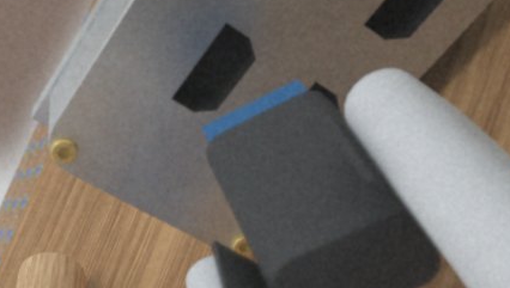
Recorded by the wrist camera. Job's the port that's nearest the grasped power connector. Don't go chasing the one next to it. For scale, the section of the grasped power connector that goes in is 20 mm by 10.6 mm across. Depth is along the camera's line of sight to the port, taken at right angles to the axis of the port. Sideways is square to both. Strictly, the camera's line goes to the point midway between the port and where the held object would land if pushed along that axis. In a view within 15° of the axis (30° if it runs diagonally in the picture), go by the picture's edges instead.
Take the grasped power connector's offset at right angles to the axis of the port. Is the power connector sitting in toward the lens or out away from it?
out

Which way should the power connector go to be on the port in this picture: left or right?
left

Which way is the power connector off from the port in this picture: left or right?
right

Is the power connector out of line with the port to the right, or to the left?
right

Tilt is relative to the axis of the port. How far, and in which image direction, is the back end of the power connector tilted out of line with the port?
3° to the right

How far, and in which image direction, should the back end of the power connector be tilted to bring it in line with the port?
3° to the left

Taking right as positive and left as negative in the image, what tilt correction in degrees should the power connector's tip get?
3°

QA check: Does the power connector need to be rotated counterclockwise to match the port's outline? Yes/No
Yes

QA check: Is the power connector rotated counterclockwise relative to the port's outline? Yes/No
No

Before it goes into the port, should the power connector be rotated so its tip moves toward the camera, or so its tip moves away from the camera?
It should be rotated so its tip moves away from the camera.
